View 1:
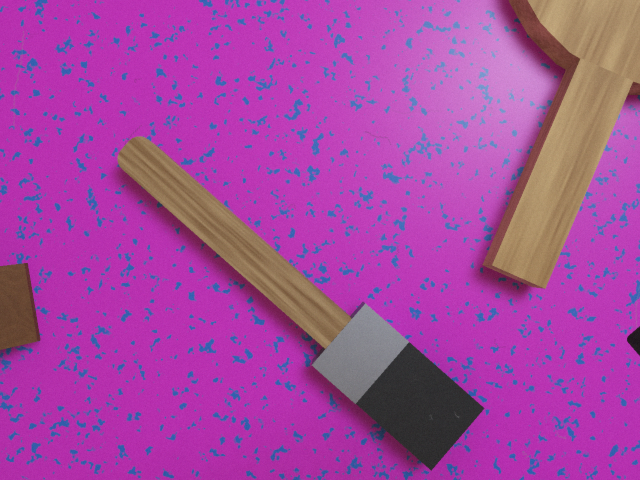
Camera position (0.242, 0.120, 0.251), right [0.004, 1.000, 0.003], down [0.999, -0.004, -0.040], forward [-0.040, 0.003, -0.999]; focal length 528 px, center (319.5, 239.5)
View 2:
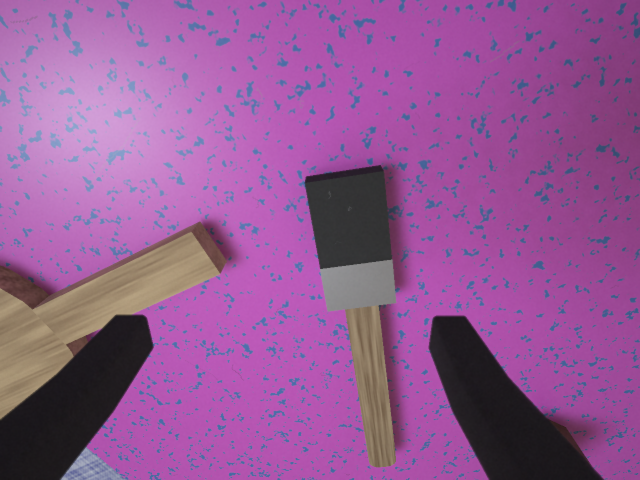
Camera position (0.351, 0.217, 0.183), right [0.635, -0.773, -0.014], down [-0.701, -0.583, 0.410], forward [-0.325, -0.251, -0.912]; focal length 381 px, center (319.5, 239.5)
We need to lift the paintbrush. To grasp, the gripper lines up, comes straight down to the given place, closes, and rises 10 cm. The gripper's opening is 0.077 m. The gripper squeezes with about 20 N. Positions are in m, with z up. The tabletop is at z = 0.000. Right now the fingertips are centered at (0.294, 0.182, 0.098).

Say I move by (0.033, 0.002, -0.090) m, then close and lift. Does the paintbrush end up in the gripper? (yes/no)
no

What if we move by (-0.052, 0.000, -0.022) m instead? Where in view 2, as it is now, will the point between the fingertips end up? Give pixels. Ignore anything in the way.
(209, 382)
